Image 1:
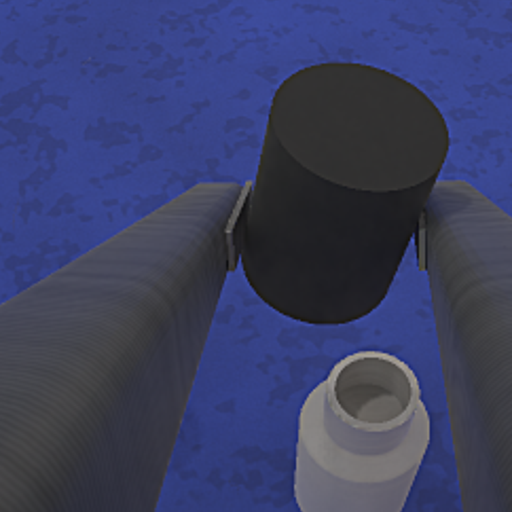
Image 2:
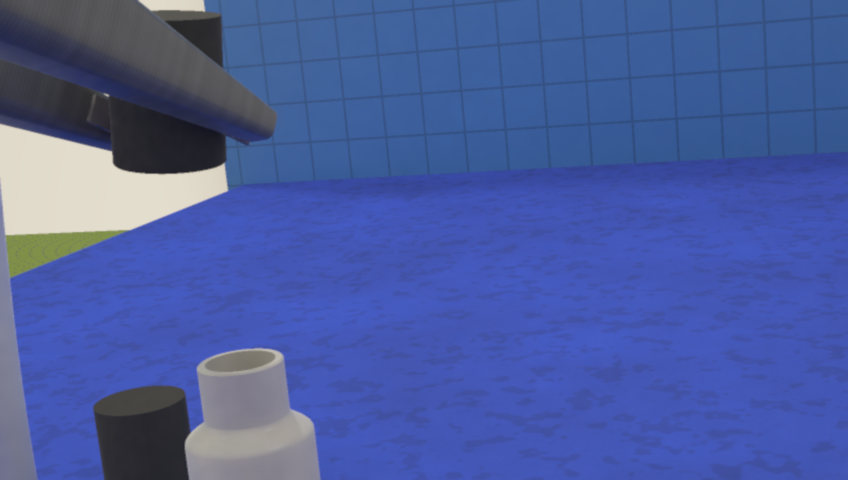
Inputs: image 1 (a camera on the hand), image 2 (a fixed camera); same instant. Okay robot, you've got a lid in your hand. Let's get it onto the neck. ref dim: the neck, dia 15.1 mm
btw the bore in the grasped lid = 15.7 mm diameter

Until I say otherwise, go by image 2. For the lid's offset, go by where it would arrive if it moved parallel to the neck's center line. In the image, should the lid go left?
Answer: No
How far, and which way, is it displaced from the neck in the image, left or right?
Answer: 7.4 mm left
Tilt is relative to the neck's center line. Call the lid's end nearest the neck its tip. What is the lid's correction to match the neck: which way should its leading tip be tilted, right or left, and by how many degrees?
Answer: Right, 5 degrees
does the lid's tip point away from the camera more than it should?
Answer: yes
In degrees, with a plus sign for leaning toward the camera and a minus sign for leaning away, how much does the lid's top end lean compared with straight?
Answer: +6°
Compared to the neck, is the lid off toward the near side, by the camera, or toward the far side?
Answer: Toward the far side, 7.8 mm.
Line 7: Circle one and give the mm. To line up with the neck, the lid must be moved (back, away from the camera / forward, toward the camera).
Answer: Forward, toward the camera, 7.8 mm
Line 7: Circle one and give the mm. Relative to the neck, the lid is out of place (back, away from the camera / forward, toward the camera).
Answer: Back, away from the camera, 7.8 mm
